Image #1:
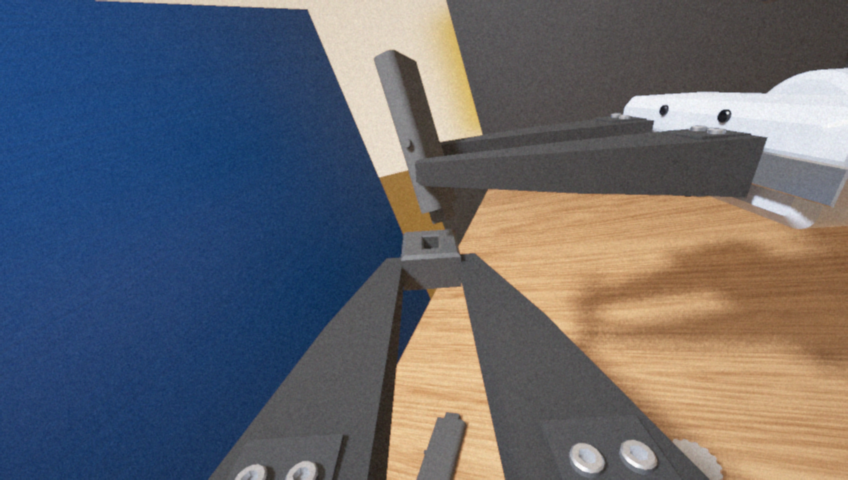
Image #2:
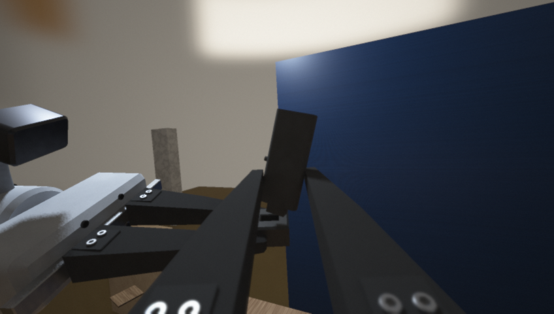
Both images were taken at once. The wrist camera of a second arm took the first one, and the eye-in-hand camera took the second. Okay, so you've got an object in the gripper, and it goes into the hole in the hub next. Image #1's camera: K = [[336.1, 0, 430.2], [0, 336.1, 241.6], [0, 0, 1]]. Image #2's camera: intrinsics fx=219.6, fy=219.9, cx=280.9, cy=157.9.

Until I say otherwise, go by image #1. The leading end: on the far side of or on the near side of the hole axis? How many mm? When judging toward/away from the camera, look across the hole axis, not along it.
far side, 5.4 mm
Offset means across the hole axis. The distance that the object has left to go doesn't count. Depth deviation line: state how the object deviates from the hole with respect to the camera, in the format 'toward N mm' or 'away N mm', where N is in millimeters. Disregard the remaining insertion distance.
away 5.4 mm
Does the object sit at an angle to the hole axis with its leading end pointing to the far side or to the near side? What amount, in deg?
near side, 14°
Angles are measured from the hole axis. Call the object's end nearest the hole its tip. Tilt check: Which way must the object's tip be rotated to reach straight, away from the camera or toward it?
The tip must be rotated 14° away from the camera.
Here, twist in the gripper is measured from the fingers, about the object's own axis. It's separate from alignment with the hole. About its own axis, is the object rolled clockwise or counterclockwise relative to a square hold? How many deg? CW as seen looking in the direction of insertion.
clockwise, 19°
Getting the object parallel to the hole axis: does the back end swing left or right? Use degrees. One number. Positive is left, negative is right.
-14
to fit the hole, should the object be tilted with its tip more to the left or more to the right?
left
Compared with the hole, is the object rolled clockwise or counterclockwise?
clockwise
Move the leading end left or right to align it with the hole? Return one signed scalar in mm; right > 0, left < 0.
-6.5
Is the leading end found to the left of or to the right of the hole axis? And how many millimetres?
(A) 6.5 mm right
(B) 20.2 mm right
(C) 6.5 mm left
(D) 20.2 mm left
A
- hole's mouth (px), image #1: (430, 241)
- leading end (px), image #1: (444, 219)
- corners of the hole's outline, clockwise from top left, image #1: (422, 235), (438, 234), (439, 247), (423, 248)
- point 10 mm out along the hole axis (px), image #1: (429, 220)
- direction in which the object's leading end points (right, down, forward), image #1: [0.29, 0.94, 0.18]
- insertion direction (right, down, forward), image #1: [0.06, 0.90, 0.42]
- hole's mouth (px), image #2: (269, 217)
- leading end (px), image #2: (276, 213)
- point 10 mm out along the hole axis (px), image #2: (268, 205)
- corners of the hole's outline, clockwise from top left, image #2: (260, 214), (278, 214), (278, 220), (260, 220)
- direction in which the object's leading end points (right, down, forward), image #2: [-0.20, 0.97, 0.11]
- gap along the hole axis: 7.9 mm
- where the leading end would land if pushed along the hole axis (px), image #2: (276, 222)
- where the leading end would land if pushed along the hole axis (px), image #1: (444, 235)
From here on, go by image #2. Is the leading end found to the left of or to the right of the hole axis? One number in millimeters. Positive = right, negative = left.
4.8
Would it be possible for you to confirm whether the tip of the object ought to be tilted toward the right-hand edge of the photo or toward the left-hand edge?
It ought to be tilted toward the right-hand edge.
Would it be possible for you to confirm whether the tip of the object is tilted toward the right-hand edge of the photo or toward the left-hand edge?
It is tilted toward the left-hand edge.
